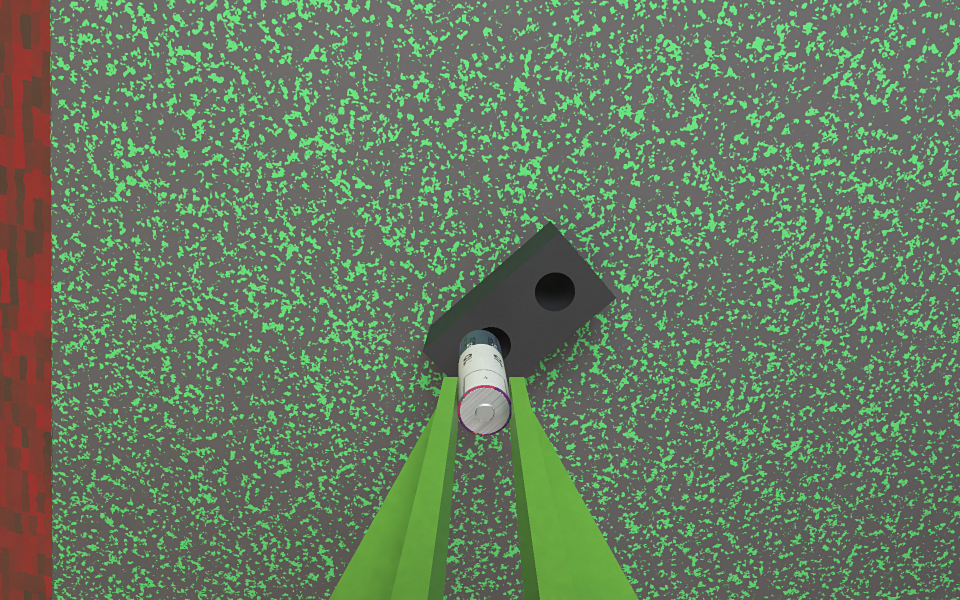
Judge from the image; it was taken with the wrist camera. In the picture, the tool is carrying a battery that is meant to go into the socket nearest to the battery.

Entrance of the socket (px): [491, 345]
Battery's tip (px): [479, 349]
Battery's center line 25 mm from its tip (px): [481, 375]
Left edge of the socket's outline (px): [471, 345]
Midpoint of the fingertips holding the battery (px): [483, 391]
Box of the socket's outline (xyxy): [471, 327, 510, 363]
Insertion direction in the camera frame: [0.00, -0.28, 0.96]
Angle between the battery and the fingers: 2°
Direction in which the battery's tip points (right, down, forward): [-0.03, -0.24, 0.97]
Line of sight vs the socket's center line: 20°
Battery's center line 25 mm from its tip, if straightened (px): [479, 378]
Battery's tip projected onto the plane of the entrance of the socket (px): [480, 329]

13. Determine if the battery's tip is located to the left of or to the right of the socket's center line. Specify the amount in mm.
Left, 4.2 mm

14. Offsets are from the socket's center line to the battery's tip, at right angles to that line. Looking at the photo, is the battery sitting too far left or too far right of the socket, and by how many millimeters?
Too far left, 4.2 mm

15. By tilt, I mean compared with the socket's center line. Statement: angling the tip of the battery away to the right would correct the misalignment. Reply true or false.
true

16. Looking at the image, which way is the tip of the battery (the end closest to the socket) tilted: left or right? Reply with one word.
left

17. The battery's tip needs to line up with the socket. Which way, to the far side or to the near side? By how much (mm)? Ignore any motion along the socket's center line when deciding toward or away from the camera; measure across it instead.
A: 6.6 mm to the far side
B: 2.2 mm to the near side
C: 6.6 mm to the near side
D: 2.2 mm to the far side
A

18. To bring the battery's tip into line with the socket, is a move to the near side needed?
No

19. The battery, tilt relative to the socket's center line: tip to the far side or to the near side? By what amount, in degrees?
Far side, 2°

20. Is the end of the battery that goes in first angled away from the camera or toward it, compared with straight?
away
